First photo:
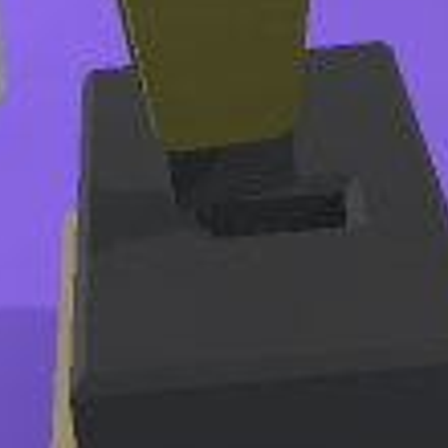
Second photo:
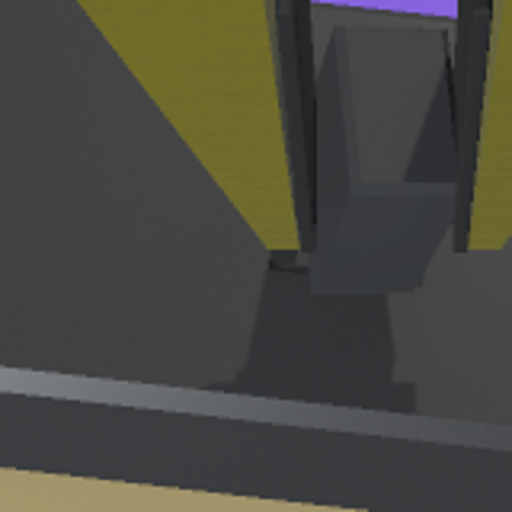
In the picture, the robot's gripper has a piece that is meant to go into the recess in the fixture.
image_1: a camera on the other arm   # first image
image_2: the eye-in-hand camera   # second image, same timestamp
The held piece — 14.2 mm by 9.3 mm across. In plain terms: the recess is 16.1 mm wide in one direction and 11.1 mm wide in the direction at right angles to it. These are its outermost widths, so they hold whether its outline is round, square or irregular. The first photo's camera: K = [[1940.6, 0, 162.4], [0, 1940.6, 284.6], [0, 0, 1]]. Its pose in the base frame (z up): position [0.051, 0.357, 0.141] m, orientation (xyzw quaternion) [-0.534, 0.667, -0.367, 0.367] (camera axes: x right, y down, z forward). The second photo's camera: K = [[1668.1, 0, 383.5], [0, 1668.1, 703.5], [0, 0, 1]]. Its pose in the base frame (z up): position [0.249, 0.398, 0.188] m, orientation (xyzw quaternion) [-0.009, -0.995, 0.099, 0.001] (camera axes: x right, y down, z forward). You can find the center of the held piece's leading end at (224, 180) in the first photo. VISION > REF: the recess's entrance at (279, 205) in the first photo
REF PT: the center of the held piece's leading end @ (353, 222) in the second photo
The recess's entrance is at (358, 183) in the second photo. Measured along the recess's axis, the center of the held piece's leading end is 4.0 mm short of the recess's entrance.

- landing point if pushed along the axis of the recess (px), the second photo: (353, 243)

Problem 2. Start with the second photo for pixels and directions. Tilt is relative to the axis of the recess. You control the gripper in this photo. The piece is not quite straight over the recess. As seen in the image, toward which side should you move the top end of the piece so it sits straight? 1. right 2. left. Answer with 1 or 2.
2

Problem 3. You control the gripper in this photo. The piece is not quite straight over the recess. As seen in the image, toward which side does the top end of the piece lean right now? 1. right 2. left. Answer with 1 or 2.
1

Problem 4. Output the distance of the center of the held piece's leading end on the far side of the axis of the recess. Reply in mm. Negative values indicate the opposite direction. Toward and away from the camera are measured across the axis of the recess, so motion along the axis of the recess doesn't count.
-6.0

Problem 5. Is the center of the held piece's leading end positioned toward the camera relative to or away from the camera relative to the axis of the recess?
toward

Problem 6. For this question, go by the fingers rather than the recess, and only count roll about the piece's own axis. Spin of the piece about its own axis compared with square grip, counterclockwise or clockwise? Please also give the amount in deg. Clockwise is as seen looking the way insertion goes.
counterclockwise, 6°
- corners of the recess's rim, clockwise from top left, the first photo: (207, 191), (343, 178), (353, 219), (211, 232)
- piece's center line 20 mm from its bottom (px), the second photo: (400, 110)

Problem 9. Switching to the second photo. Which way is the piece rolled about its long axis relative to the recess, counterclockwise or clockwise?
counterclockwise

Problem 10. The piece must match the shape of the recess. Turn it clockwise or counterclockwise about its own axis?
clockwise
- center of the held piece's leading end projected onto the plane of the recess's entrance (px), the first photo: (227, 211)

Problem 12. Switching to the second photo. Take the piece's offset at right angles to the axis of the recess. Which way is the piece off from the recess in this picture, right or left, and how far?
Left, 0.6 mm

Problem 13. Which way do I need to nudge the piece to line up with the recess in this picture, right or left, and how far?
Right, 0.6 mm

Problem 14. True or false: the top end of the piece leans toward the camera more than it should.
True

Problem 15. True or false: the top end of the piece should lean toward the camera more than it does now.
False

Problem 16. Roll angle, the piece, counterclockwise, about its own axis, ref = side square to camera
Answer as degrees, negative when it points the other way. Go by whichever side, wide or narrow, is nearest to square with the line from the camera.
27
